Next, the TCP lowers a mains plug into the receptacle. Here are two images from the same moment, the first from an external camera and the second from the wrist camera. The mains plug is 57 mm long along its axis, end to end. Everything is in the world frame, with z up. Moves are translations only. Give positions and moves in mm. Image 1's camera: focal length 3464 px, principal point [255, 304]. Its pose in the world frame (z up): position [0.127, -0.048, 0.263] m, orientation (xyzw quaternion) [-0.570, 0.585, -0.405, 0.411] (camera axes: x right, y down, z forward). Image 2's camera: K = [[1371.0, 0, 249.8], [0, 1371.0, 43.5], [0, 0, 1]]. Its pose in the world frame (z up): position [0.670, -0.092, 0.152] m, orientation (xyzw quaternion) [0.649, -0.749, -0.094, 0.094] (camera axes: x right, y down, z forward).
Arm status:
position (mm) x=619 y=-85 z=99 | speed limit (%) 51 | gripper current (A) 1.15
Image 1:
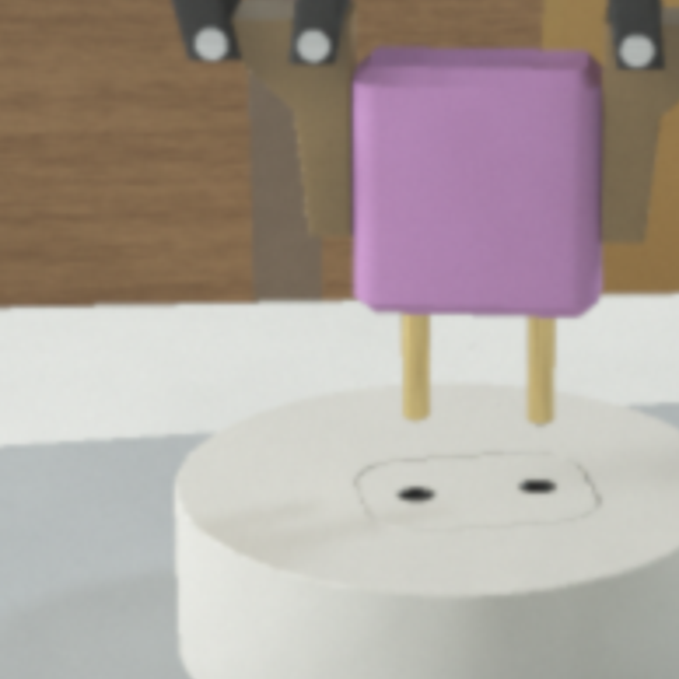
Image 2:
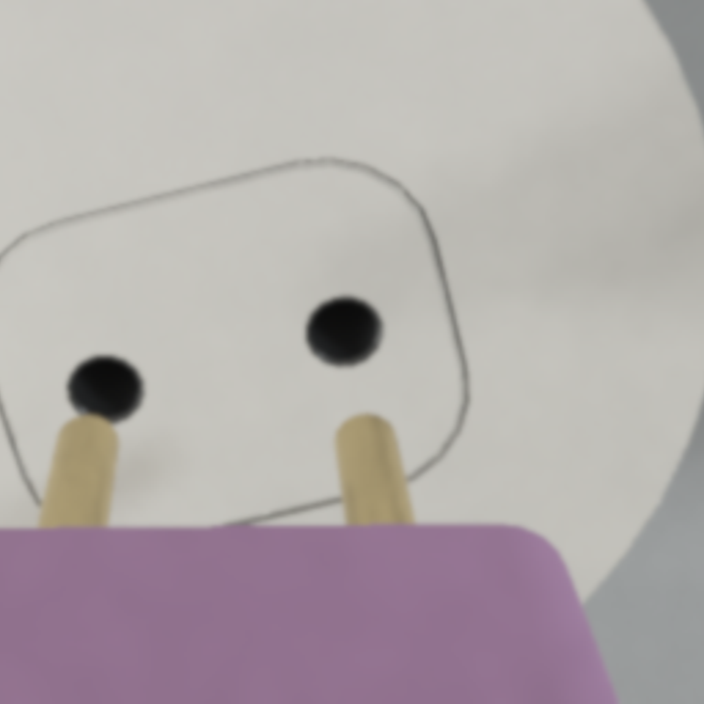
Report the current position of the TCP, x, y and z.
x=619 y=-85 z=99

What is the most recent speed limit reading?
51%

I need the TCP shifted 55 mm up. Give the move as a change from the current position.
x=0 y=0 z=55

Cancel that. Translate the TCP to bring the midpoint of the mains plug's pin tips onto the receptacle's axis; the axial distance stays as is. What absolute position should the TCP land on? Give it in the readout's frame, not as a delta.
x=619 y=-85 z=99
